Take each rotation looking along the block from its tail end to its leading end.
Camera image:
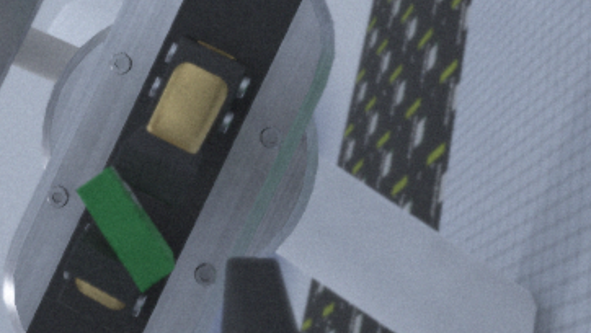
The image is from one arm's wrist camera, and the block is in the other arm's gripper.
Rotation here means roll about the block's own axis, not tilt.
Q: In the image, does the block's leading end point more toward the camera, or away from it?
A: Toward
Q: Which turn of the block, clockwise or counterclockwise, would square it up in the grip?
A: Clockwise
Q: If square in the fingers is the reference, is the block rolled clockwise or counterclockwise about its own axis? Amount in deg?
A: Counterclockwise, 29.3°
